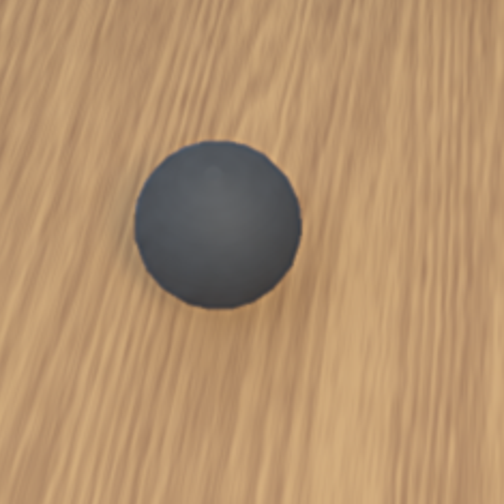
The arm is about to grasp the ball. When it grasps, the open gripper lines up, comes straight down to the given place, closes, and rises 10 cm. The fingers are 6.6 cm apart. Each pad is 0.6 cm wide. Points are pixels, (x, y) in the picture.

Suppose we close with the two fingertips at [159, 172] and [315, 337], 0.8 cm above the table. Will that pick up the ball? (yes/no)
yes
